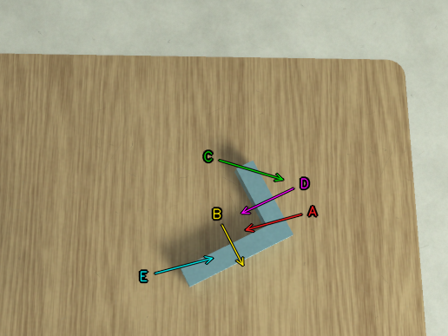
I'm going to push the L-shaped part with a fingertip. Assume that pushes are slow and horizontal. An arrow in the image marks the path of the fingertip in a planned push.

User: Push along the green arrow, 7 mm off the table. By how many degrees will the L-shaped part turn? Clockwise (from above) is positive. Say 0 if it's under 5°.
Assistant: 34

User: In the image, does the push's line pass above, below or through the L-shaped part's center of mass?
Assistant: Above it

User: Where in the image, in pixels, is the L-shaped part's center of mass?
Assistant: (244, 230)

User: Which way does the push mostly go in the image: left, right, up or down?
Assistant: right

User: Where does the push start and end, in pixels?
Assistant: From (219, 160) to (282, 179)
